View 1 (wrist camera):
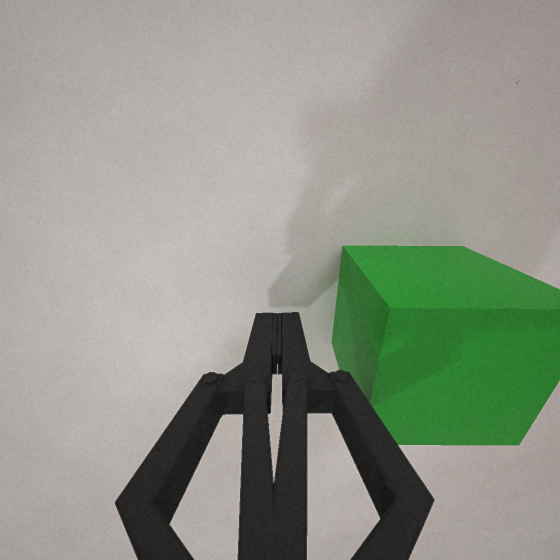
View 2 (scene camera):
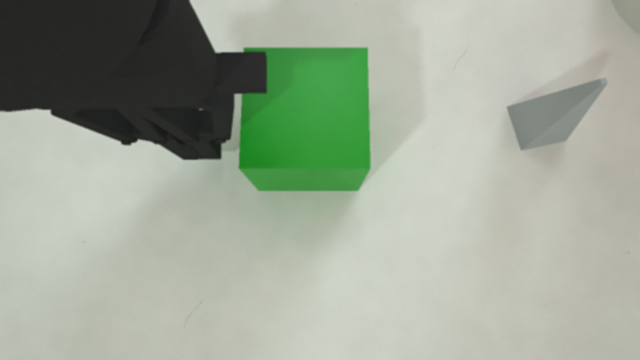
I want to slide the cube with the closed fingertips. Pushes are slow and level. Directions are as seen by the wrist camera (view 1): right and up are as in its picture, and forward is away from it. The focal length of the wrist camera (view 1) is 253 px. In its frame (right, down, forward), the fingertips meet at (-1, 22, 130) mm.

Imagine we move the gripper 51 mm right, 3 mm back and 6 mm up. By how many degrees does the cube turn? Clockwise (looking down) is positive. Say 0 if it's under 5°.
0
